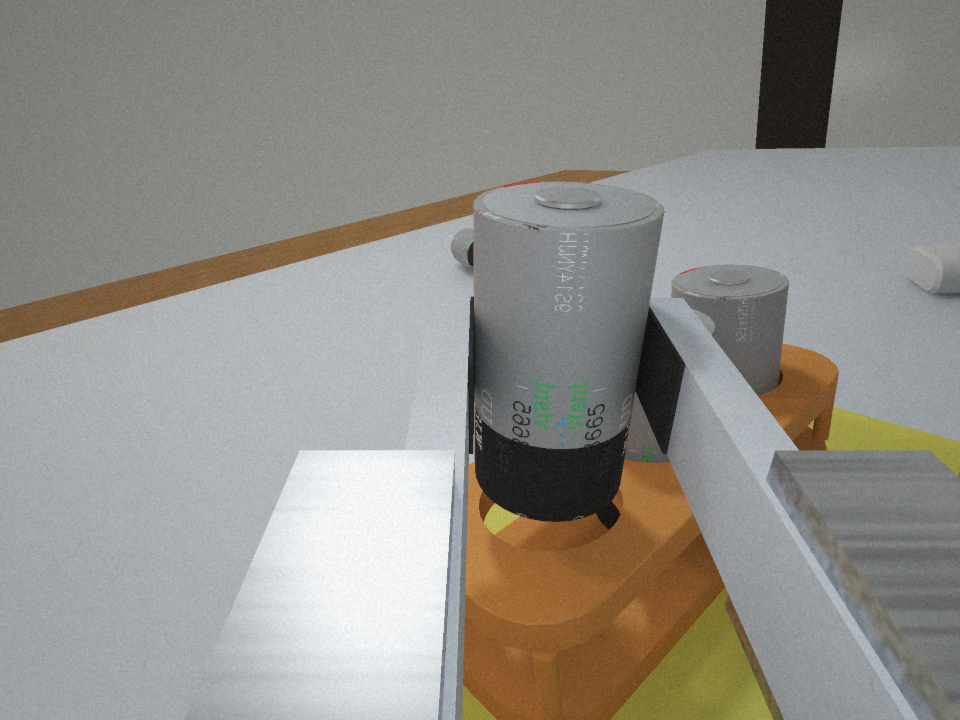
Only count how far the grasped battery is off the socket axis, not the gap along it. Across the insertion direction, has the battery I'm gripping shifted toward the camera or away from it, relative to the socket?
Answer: It has shifted toward the camera.
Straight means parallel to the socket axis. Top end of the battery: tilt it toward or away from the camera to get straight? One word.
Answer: away
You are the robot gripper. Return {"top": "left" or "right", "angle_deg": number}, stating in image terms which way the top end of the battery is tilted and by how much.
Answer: {"top": "right", "angle_deg": 7}
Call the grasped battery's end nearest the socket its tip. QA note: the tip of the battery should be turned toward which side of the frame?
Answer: Right
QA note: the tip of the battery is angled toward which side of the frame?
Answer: Left
